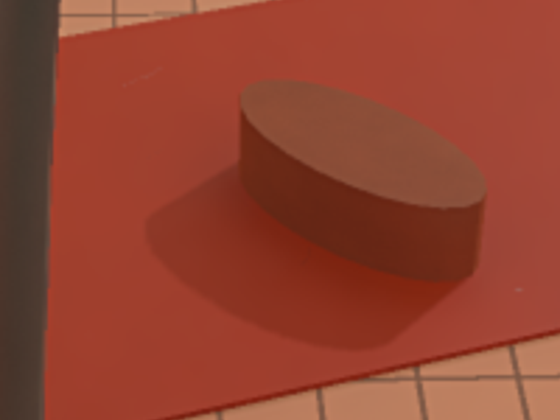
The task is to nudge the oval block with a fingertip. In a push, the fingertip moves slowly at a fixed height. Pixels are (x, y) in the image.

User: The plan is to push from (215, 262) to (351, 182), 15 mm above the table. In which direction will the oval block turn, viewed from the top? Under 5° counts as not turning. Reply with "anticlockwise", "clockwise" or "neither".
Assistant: neither
